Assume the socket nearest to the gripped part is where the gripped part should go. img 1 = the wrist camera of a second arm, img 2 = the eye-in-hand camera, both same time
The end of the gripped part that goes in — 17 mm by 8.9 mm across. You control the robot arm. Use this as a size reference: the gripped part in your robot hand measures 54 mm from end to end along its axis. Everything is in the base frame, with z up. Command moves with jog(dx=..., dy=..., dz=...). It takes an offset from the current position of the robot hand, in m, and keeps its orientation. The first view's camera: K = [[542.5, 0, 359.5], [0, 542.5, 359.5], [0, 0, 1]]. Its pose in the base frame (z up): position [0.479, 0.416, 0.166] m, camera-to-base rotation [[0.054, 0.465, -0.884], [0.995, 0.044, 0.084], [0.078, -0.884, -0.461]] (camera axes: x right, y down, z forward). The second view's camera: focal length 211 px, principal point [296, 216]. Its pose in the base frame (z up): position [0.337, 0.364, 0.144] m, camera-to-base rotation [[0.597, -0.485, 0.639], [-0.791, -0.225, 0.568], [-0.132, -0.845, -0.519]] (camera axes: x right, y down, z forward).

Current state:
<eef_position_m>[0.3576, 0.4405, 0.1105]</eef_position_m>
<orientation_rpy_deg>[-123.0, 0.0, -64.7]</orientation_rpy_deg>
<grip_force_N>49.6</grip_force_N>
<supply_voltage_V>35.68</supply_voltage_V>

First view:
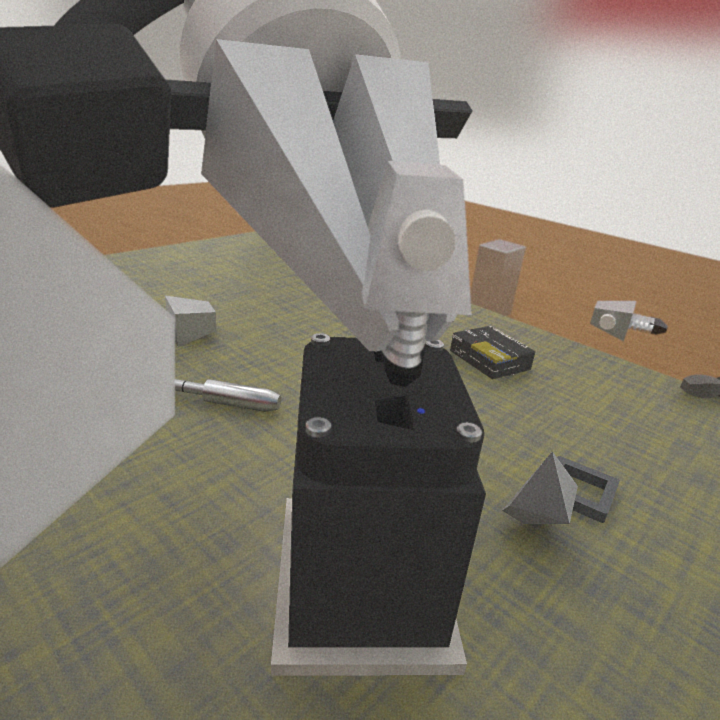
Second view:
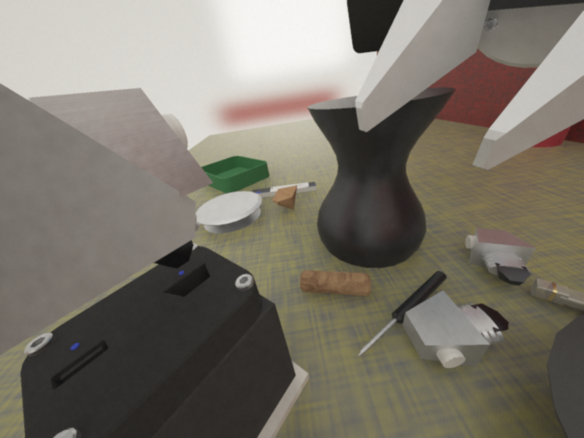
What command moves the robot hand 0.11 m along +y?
jog(dx=0.0000, dy=0.1100, dz=0.0000)

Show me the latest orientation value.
[-123.0, 0.0, -64.7]
